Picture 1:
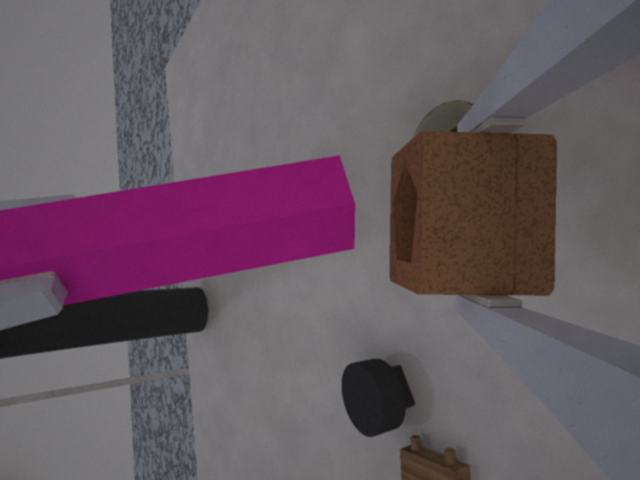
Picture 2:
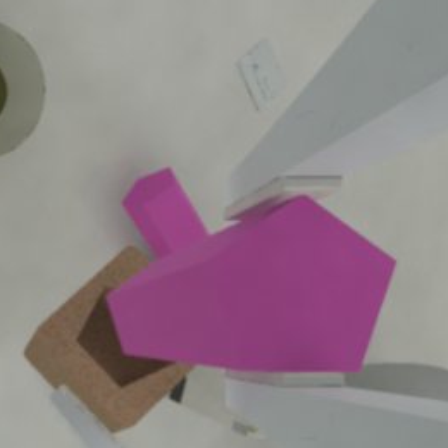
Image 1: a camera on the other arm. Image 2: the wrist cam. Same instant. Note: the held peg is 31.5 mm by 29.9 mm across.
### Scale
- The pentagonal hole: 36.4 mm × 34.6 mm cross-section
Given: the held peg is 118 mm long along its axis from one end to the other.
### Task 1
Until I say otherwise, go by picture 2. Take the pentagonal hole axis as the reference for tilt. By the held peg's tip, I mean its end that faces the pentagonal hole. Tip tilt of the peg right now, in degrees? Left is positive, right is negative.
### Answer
-5°
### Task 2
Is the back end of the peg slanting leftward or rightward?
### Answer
It slants leftward.
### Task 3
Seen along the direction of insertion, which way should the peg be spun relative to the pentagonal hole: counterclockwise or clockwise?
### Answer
It should be spun counterclockwise.
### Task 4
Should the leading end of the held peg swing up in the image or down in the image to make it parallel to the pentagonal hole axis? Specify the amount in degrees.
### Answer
down, 12°
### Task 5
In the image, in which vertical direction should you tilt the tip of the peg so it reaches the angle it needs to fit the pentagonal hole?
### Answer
Down
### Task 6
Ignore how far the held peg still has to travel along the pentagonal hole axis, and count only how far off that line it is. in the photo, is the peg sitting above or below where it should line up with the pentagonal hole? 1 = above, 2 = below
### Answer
1
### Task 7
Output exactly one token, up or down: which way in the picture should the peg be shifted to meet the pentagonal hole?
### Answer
down
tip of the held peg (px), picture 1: (344, 202)
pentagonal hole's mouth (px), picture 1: (403, 216)
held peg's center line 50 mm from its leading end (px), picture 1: (196, 228)
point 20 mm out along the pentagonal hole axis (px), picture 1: (345, 215)
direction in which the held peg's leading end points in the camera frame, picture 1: [0.97, -0.18, 0.14]
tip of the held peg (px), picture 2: (154, 312)
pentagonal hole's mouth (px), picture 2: (129, 334)
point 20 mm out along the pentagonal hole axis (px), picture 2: (145, 322)
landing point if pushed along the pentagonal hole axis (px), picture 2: (137, 326)
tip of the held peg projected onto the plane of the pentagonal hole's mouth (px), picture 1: (403, 203)
